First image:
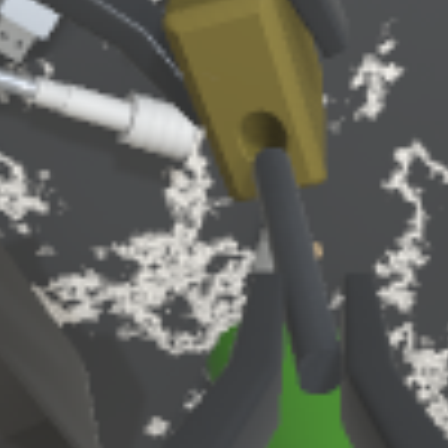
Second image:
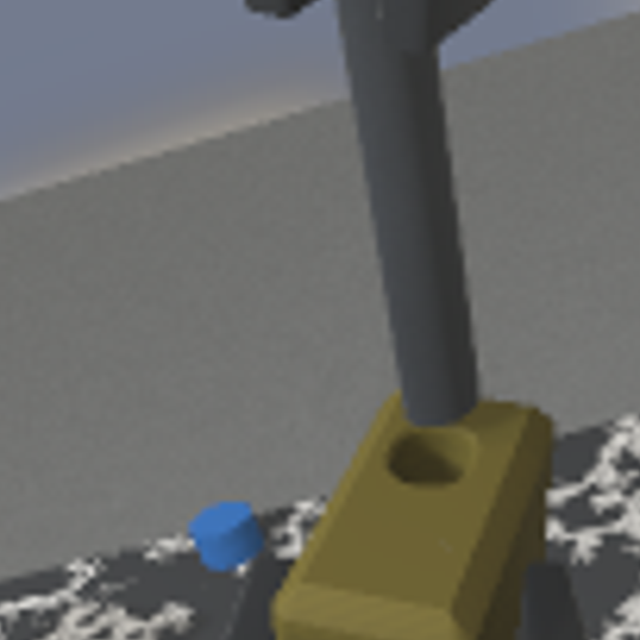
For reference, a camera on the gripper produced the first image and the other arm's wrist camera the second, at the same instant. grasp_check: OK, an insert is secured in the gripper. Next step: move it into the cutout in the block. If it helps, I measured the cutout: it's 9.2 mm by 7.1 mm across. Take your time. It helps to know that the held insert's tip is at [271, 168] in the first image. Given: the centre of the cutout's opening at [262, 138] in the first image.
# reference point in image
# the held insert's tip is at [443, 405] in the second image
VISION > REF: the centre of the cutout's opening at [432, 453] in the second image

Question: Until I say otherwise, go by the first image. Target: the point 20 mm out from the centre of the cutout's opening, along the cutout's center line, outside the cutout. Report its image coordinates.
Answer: [259, 213]

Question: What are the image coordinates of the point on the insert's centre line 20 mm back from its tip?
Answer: [289, 243]

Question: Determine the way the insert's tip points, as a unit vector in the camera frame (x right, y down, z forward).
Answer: [-0.16, -0.68, 0.71]

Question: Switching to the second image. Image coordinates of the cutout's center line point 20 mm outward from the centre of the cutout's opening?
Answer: [434, 245]

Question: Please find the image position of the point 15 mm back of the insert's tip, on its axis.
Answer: [419, 248]

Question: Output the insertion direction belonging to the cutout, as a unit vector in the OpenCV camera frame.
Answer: [0.01, 0.73, 0.69]

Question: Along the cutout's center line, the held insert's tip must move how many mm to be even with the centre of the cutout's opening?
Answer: 2 mm

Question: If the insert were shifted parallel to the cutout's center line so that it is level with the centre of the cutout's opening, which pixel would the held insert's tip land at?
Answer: [442, 426]

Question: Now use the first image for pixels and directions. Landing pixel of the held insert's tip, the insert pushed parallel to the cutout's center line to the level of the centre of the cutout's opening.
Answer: [271, 160]

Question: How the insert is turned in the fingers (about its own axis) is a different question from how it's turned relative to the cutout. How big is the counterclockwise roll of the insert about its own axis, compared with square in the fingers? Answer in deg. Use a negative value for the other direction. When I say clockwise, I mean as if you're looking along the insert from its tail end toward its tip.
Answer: 0

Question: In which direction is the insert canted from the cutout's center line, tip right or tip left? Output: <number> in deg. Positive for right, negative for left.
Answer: -9

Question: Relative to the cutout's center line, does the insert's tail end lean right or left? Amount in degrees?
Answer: 9 degrees right

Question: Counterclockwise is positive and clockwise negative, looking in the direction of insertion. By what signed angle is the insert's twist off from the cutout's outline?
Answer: -16°

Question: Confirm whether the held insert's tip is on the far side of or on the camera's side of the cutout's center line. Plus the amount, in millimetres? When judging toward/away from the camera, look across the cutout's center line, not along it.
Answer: 4 mm to the far side

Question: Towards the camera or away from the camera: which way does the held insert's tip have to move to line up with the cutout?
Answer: towards

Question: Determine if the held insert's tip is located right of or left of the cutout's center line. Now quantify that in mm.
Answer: 2 mm right

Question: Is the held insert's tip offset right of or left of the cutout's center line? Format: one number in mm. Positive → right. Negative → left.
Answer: 2

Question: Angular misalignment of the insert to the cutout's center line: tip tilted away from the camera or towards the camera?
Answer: away

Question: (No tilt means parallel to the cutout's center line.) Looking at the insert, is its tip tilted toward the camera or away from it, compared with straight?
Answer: away
